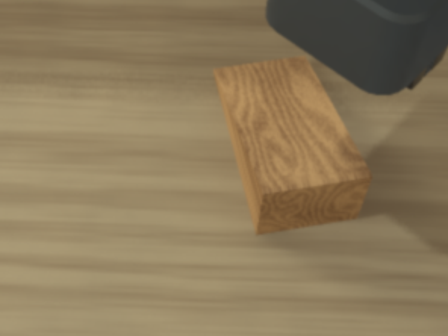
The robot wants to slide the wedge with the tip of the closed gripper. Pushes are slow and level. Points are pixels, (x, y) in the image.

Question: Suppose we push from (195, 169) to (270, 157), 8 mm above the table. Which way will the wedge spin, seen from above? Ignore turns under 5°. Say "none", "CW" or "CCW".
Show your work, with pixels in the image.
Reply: In the image, it goes mostly right.
The center of mass is at (291, 150). Projected to the push's height, it's at (290, 154).
The push's line passes through the center of mass.
Pushing right, through the center of mass, slides it with almost no turn.
Answer: none
